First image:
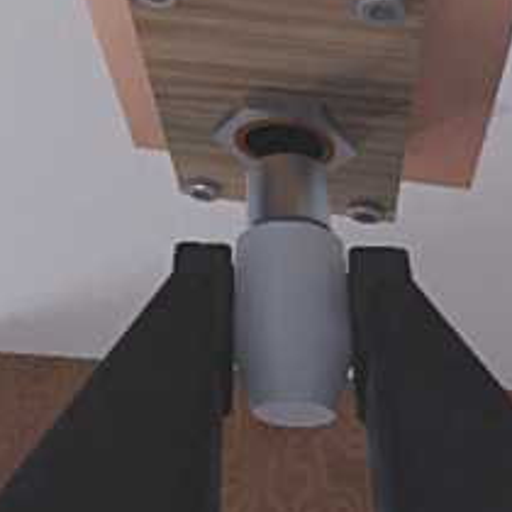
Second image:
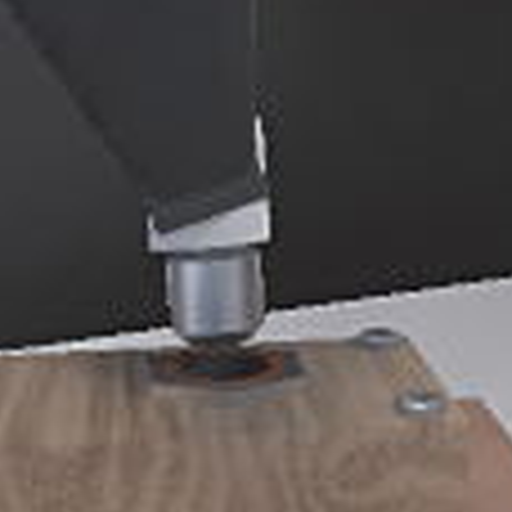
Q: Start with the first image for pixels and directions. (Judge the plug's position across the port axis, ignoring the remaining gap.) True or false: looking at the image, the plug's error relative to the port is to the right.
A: True
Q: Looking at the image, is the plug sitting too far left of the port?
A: No
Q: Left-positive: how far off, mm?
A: -0.8 mm
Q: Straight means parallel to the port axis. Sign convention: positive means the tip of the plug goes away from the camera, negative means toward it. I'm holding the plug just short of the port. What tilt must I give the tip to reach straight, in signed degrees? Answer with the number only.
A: -4
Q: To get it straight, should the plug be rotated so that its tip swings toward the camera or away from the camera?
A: Toward the camera
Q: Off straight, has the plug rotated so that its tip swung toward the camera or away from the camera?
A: Away from the camera
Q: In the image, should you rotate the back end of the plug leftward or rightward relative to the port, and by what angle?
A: Leftward, 7°
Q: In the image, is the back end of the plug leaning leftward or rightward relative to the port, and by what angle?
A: Rightward, 7°
